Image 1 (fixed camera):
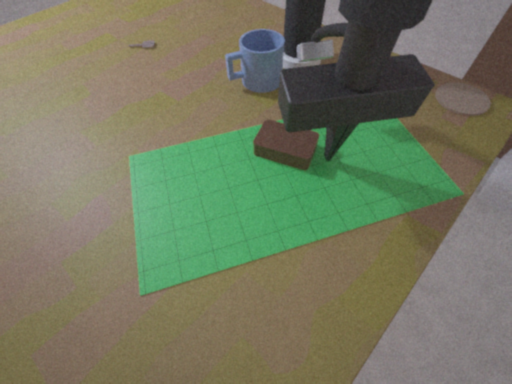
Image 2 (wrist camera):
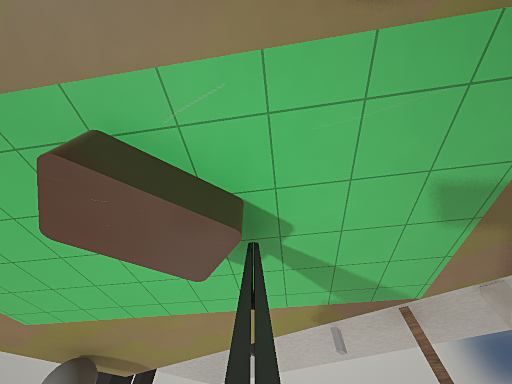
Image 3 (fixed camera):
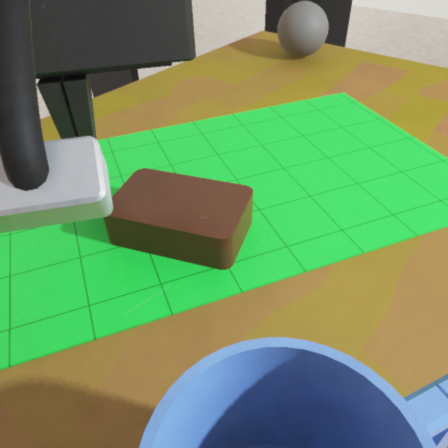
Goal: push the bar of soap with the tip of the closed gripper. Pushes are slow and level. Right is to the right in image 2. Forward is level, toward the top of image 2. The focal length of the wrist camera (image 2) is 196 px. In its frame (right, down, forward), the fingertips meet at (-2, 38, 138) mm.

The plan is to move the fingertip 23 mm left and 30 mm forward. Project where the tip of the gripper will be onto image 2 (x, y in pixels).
(214, 215)

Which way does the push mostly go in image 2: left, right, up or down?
left

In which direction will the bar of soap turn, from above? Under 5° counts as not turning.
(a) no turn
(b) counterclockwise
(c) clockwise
b
